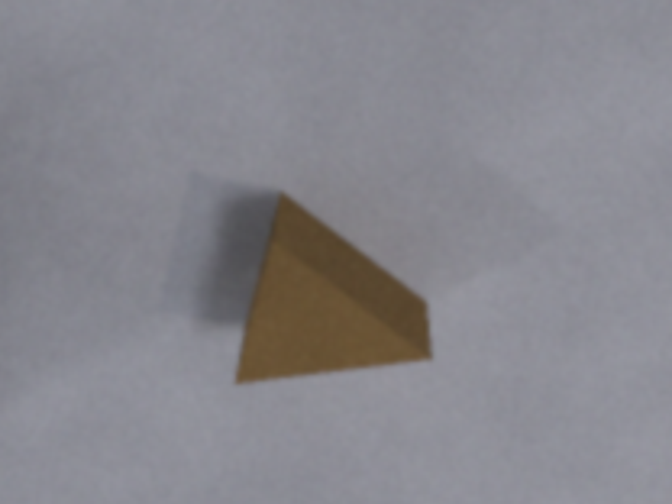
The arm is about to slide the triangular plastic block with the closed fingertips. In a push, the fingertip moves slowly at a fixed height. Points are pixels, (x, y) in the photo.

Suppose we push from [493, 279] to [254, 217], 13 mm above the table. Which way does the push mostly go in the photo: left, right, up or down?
left

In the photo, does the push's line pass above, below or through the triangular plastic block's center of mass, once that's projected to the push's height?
Above it

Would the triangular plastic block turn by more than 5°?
Yes
